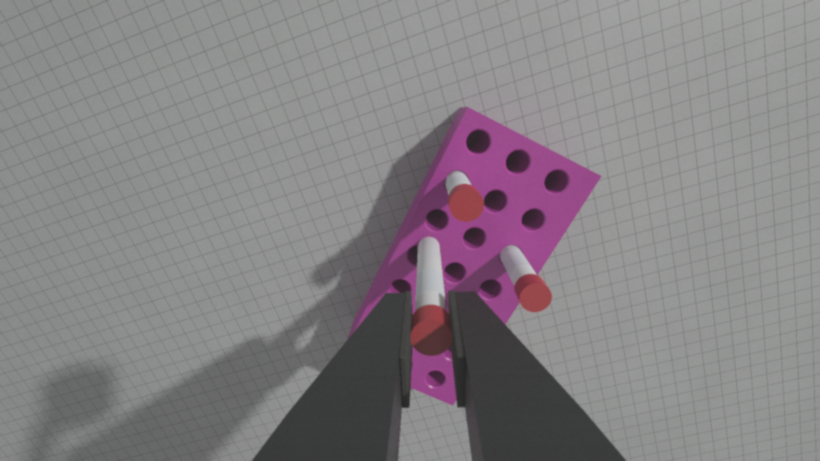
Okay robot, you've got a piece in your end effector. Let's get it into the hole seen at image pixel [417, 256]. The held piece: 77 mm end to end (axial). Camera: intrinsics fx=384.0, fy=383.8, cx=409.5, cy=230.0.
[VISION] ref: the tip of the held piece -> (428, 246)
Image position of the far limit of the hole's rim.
(417, 266)

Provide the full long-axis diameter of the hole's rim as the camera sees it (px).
22

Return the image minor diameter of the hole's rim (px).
20

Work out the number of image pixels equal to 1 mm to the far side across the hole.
1.9

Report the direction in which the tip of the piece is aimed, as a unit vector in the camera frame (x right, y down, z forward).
[0.04, -0.30, 0.95]

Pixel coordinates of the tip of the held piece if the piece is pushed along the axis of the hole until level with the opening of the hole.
(428, 245)

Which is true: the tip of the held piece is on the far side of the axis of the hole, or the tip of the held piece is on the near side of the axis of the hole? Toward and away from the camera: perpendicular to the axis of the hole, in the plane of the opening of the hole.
near side

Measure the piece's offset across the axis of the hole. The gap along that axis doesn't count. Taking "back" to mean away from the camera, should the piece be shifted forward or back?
back

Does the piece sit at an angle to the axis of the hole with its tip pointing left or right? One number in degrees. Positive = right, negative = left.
0

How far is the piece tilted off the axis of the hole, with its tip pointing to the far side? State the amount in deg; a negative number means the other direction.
0
